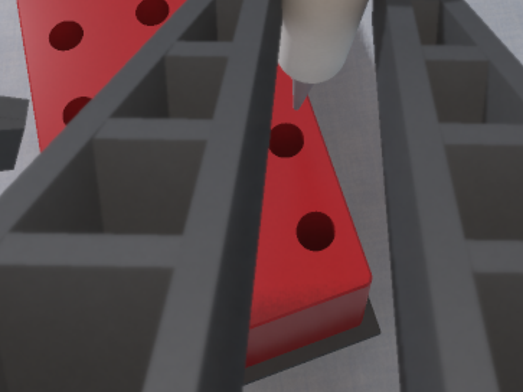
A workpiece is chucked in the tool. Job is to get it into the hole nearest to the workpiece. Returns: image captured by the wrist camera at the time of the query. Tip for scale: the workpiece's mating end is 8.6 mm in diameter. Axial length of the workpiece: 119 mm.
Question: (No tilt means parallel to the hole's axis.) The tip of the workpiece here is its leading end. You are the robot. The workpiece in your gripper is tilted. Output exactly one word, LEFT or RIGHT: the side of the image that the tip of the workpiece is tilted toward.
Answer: LEFT

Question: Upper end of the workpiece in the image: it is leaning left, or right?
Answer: right

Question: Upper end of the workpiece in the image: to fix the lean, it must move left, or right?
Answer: left

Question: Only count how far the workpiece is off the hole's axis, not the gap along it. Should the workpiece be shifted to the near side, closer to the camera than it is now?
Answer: Yes

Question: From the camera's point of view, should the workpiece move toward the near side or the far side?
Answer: Toward the near side.

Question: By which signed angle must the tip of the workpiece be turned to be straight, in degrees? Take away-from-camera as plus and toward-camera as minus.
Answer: -10°

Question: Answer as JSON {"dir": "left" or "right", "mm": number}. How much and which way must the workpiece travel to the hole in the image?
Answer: {"dir": "left", "mm": 4}
